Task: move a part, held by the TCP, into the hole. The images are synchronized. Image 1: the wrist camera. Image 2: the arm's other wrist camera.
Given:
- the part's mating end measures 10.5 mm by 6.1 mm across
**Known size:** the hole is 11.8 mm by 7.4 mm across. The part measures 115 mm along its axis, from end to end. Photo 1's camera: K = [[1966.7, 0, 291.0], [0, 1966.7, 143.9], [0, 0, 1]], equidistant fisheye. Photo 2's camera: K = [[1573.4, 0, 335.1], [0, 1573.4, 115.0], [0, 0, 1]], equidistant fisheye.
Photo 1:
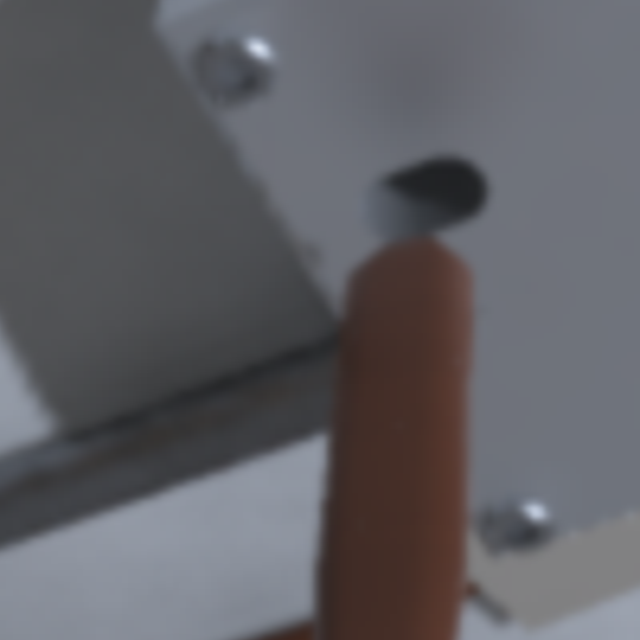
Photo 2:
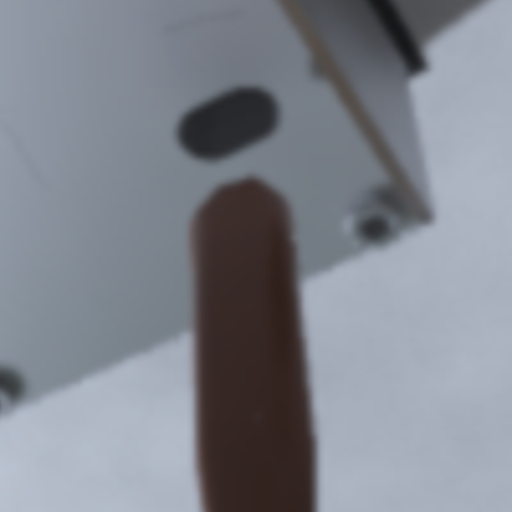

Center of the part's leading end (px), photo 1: [410, 257]
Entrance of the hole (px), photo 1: [422, 200]
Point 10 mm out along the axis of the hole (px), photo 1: [421, 269]
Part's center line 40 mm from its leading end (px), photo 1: [388, 603]
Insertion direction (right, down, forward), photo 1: [0.07, -0.55, 0.83]
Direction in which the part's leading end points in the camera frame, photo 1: [0.08, -0.53, 0.85]
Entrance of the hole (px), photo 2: [228, 124]
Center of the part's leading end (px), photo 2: [239, 195]
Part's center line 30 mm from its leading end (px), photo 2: [252, 402]
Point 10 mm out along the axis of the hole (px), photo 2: [230, 178]
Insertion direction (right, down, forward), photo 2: [-0.07, -0.55, 0.84]
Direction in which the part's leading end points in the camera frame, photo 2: [-0.08, -0.56, 0.82]
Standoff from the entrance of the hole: 11 mm
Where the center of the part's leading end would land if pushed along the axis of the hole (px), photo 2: [238, 136]
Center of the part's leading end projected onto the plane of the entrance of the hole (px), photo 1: [412, 183]

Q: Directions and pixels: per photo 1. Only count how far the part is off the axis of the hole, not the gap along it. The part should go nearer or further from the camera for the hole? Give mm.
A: Further, 2 mm.

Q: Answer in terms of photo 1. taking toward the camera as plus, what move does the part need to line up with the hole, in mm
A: -2 mm

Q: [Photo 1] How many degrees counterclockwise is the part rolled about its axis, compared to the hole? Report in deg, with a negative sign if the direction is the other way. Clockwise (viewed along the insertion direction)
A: -12

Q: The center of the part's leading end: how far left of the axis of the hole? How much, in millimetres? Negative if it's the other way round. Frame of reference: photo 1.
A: +1

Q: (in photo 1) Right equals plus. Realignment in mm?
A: 1 mm
